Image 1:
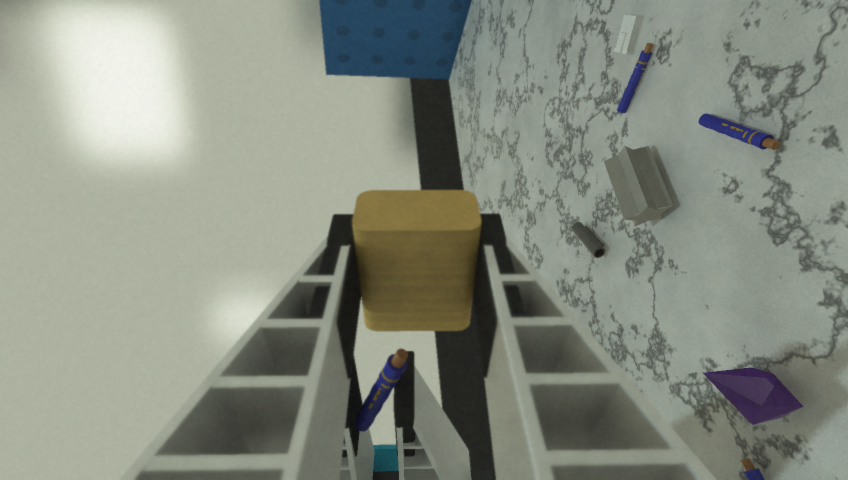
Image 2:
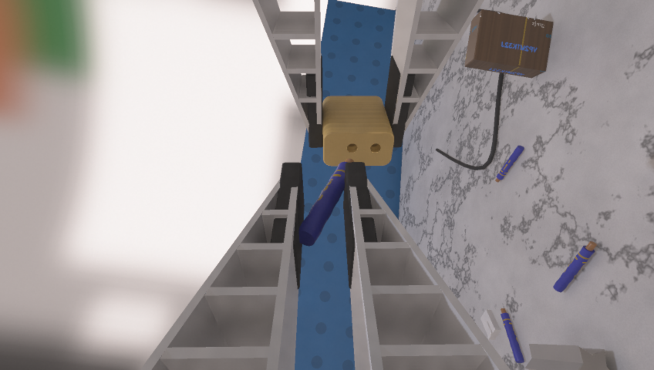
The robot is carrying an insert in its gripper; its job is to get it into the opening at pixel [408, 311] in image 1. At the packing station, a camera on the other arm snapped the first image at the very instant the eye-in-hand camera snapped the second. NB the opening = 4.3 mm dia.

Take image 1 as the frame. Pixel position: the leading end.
[402, 353]

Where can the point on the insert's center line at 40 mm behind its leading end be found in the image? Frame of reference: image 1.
[363, 421]

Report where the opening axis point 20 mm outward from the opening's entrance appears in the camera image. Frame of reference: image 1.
[409, 354]

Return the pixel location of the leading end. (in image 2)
[350, 162]

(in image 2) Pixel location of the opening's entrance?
[352, 148]

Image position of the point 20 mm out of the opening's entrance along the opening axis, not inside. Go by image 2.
[356, 177]

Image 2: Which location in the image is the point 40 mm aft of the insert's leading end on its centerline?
[307, 234]

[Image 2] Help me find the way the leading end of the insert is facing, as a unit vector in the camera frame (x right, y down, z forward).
[0.36, -0.58, 0.74]

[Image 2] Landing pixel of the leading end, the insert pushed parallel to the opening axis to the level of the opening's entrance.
[347, 141]

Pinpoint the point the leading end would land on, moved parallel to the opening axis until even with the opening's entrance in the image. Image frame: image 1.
[401, 320]

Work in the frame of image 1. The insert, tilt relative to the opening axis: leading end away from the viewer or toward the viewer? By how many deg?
Away, 0.9 deg

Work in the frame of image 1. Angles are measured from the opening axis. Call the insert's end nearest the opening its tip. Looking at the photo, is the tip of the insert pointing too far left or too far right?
It's pointing too far right.

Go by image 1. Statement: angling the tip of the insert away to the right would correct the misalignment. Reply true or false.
false

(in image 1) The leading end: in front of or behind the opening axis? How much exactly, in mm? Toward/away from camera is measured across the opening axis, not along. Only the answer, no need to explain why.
In front, 3.2 mm

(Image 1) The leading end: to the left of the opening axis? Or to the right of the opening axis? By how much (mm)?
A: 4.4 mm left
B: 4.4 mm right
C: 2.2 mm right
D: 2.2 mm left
D

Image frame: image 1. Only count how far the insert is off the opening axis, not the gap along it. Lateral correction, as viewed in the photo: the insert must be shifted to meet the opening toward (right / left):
Right
